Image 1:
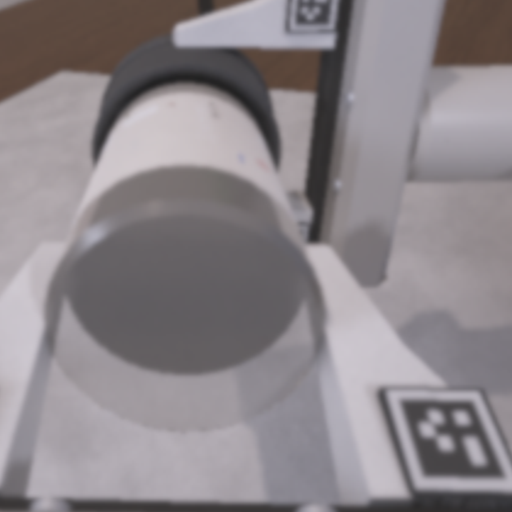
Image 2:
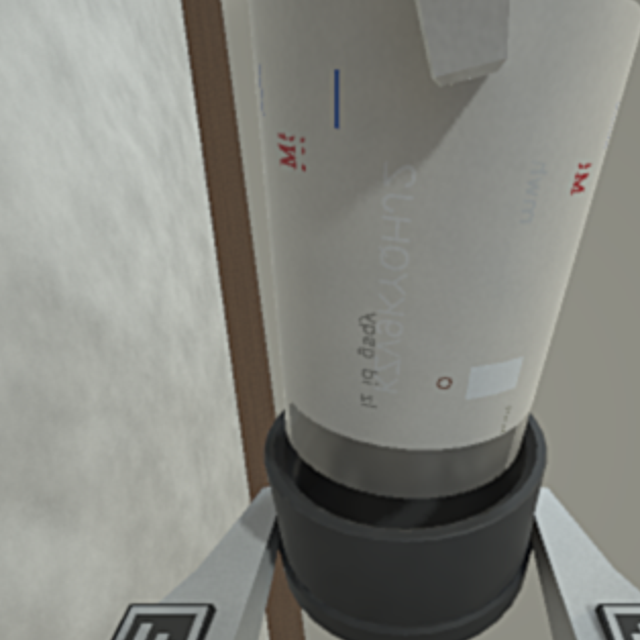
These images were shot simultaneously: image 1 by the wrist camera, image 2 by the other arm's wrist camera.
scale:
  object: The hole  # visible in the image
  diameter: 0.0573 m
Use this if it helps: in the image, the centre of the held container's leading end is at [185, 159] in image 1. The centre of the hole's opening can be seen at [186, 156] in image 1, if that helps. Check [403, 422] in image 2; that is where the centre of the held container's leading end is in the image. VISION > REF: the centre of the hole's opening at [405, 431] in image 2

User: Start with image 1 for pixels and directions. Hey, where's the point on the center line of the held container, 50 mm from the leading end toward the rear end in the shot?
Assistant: [184, 229]

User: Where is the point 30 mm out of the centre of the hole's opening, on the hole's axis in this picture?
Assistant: [186, 199]

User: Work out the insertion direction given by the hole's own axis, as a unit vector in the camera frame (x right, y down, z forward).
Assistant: [0.03, -0.45, 0.89]

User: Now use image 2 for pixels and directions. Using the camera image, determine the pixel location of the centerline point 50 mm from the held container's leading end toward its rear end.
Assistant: [427, 185]

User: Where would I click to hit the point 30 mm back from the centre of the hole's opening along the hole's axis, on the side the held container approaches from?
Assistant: [405, 310]

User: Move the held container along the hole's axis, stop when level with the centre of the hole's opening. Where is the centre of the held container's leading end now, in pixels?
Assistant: [403, 430]

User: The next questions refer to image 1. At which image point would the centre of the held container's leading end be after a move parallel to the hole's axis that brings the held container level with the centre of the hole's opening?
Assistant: [185, 157]

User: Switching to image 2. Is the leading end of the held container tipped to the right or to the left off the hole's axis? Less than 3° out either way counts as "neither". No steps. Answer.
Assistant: Left

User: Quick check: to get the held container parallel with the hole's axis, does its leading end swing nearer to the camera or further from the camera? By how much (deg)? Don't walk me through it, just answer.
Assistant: 0°

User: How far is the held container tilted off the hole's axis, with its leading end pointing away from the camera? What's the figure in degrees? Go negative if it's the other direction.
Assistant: 0

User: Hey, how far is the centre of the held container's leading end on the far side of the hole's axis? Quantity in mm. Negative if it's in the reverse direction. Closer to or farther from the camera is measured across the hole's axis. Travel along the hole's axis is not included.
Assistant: 0.3

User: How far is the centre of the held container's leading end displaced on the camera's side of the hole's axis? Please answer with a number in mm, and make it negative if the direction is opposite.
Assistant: -0.3

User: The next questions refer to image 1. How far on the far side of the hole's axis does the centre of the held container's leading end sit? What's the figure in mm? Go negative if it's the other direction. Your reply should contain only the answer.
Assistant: 0.4

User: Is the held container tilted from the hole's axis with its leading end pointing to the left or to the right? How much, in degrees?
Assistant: 0°
